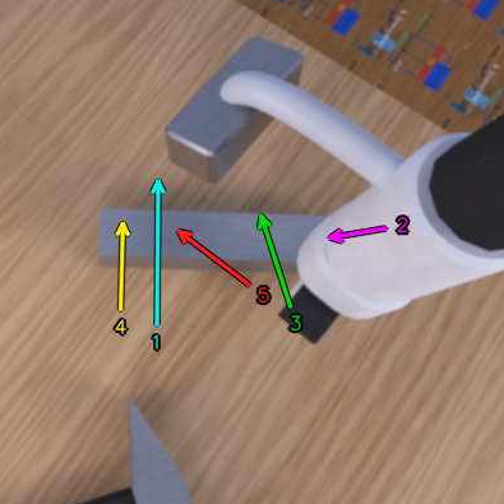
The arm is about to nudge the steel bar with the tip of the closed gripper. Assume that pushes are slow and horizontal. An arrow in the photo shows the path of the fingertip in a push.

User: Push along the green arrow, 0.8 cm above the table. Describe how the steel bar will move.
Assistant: It slides, and turns counterclockwise by about 30° (seen from above).

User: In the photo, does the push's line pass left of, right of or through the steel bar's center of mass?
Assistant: Right of it

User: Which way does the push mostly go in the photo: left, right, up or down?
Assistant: up

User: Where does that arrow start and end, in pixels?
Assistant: From [290, 306] to [261, 216]
